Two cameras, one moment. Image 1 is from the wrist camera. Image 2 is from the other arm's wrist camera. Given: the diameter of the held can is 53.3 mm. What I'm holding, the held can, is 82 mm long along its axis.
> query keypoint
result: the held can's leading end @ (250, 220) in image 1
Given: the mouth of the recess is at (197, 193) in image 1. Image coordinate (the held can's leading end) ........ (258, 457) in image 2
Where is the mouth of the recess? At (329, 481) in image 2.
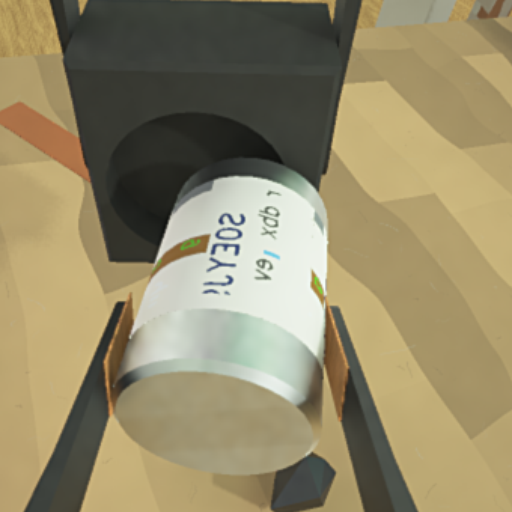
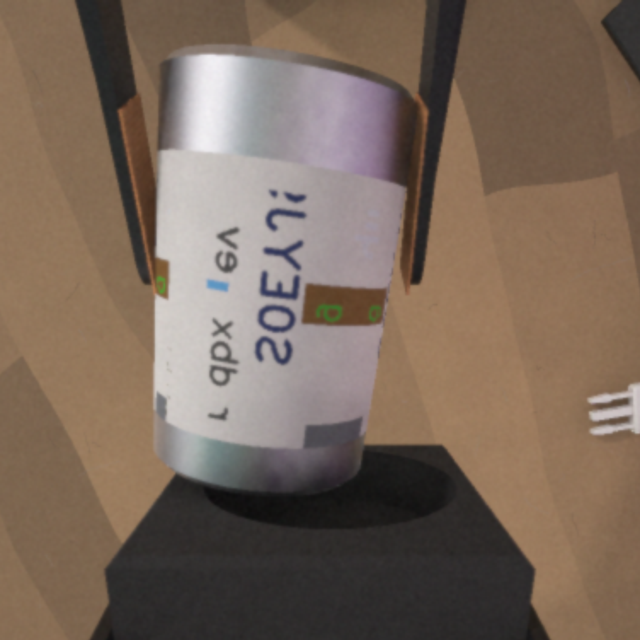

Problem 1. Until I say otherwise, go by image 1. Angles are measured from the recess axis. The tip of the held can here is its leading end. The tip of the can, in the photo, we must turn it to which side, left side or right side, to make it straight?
left

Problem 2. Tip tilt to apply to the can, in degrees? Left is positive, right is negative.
+7.3°

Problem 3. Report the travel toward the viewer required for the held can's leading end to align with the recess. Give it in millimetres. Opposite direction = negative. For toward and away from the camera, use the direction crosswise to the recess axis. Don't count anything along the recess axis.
8.4

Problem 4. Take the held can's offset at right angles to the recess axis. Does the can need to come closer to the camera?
Yes.

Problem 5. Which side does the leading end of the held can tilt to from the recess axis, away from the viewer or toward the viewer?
away

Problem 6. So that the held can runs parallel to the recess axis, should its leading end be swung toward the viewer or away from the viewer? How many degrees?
toward, 3.7°

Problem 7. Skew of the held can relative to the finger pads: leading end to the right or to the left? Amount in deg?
right, 7.3°
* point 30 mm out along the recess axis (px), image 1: (192, 257)
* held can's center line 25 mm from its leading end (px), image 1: (241, 269)
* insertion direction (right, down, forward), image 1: [0.01, -0.77, 0.64]
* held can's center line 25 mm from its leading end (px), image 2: (267, 361)
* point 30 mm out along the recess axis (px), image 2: (330, 358)
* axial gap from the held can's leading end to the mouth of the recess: 3.7 mm
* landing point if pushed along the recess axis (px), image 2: (259, 471)
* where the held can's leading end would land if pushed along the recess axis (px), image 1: (250, 213)

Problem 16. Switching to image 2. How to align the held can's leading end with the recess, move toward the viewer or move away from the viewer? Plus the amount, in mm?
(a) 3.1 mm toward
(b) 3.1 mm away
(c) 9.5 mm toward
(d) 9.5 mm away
c
